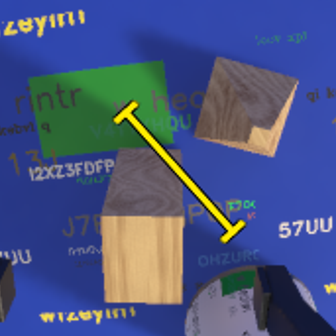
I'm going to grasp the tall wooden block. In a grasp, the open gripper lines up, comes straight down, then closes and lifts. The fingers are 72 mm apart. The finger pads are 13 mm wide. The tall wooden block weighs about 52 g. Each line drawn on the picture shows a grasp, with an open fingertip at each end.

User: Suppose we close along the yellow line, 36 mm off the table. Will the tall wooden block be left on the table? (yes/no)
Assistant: yes
